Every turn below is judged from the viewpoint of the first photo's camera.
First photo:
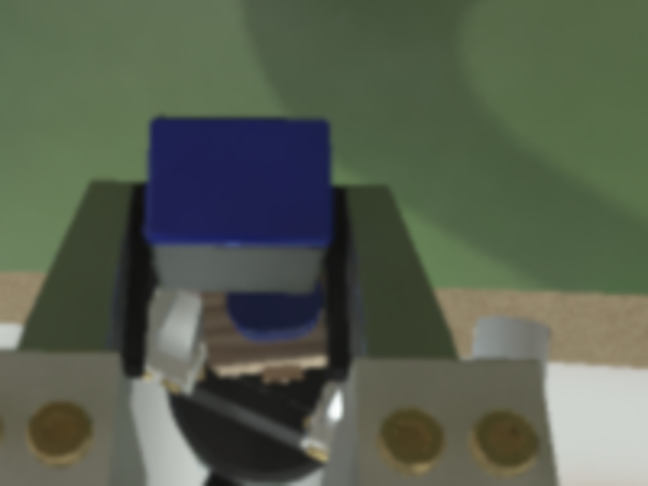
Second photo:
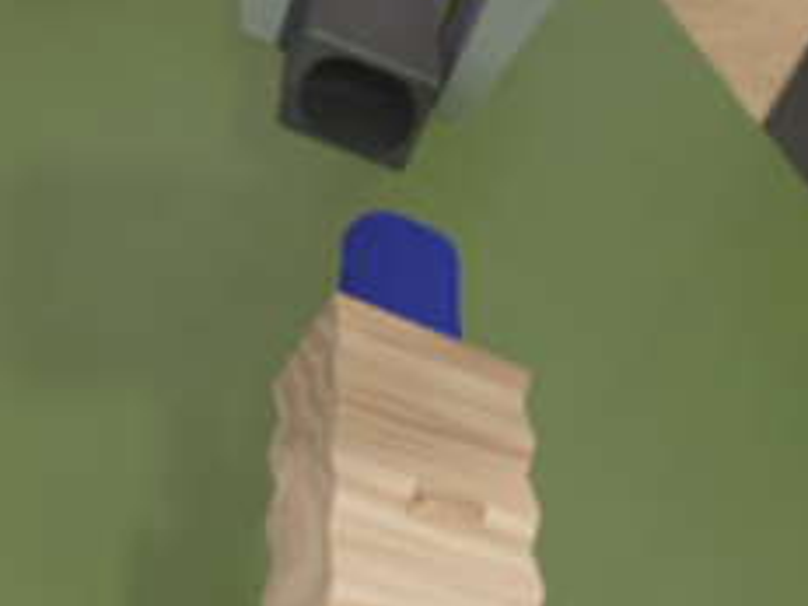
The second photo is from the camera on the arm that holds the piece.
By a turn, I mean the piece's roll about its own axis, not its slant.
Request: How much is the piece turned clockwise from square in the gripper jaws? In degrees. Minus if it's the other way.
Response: -30
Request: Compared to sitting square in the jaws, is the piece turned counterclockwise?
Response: Yes
